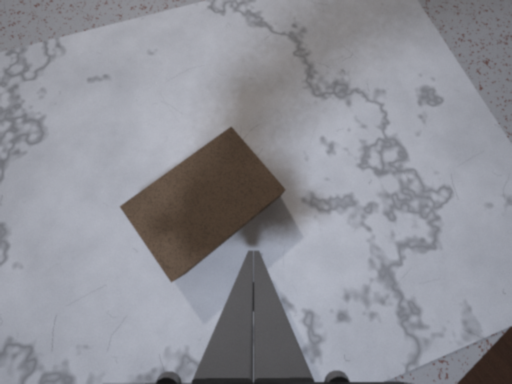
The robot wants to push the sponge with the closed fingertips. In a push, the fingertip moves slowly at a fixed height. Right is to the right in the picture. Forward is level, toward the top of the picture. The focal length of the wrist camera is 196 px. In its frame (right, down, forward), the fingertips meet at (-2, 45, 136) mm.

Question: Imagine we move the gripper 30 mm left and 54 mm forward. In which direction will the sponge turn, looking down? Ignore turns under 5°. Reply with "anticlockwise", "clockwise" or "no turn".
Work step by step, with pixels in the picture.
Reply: The push goes from (253, 255) to (214, 180).
In the picture, it goes mostly up.
The center of mass is at (208, 201).
The push's line passes right of the center of mass.
Pushing up, right of the center of mass, turns it counterclockwise.
Answer: anticlockwise

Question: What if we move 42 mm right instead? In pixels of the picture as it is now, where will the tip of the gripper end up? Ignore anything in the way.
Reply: (314, 255)
